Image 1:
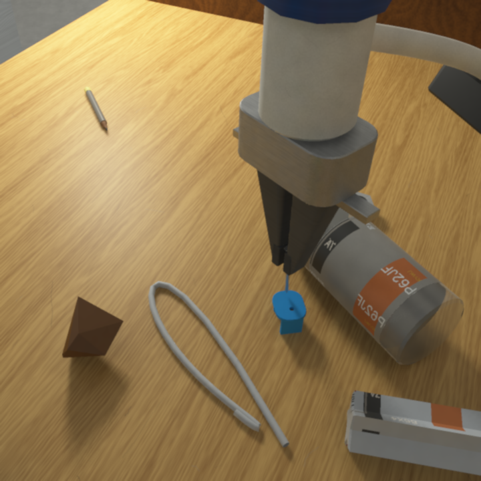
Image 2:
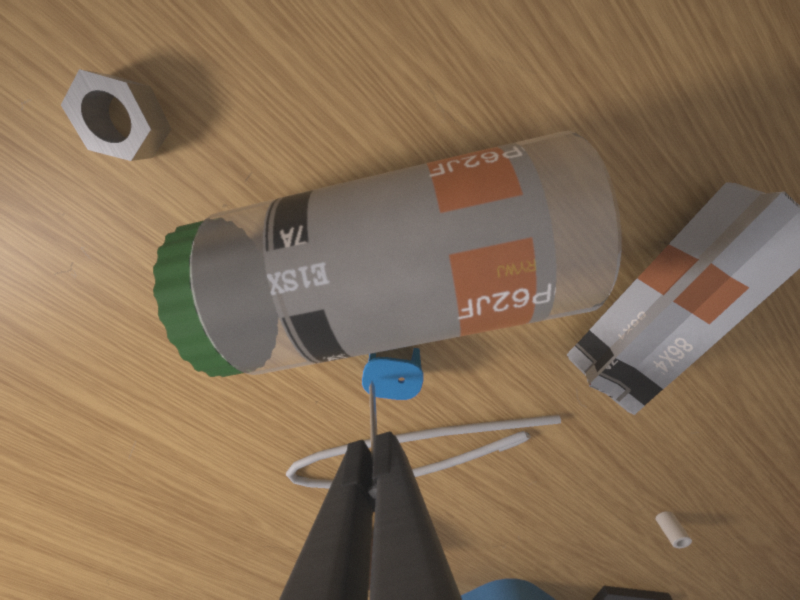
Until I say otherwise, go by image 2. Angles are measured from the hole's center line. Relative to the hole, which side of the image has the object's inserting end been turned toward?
Left

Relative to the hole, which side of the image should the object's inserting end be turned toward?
Right

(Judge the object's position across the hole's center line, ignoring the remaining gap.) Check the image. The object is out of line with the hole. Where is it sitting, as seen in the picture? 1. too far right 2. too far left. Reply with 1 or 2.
2

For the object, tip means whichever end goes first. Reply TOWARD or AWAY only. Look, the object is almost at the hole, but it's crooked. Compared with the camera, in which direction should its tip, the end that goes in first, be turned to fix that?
AWAY

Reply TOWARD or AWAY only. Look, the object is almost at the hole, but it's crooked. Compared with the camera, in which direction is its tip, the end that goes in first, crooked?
TOWARD
